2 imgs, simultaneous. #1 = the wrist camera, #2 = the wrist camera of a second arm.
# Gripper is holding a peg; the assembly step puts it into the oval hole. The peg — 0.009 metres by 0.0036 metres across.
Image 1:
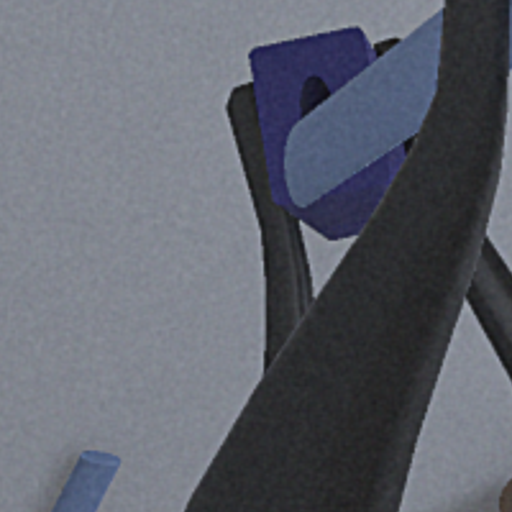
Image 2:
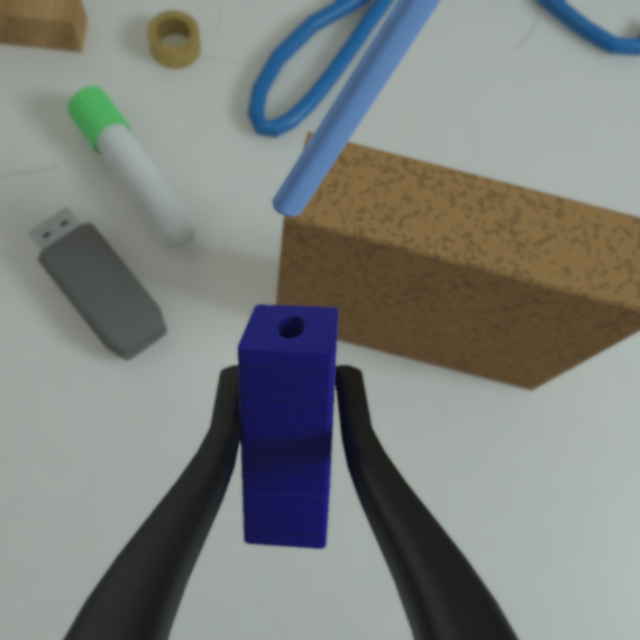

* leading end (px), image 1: (300, 165)
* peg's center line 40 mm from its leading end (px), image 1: (487, 29)
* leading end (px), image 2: (285, 209)
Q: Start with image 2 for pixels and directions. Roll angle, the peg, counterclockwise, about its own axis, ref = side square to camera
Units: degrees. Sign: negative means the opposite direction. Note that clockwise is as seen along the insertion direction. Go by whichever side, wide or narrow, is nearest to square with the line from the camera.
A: -9
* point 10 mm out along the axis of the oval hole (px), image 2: (292, 261)
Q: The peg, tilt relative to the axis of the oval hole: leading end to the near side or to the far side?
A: far side
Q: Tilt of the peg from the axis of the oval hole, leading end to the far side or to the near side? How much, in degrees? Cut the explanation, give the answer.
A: far side, 2 degrees
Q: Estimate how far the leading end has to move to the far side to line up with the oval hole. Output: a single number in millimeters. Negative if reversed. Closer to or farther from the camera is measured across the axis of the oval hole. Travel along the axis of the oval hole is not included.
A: 9
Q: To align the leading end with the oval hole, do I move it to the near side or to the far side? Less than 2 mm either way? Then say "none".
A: far side
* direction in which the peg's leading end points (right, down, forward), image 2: [-0.55, 0.72, 0.42]
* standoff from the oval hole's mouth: 19 mm
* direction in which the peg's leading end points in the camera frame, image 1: [-0.51, 0.34, 0.79]
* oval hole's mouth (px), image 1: (318, 114)
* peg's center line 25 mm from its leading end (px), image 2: (411, 12)
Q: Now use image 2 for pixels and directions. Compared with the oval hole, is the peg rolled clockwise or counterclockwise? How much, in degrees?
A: clockwise, 10 degrees
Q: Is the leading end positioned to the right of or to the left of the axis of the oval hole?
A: left
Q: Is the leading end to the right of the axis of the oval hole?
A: no
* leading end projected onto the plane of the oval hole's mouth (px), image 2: (284, 351)
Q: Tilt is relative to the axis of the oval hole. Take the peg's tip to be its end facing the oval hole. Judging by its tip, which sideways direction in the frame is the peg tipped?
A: Left
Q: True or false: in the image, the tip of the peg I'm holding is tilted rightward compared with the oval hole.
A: False
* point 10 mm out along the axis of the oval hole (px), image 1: (302, 95)
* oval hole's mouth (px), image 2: (291, 326)
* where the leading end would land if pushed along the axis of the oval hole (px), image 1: (331, 193)
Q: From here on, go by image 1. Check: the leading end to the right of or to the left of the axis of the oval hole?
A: right
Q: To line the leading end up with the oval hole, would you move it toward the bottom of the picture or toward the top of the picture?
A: up
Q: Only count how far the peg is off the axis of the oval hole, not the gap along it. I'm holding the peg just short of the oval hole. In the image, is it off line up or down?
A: down
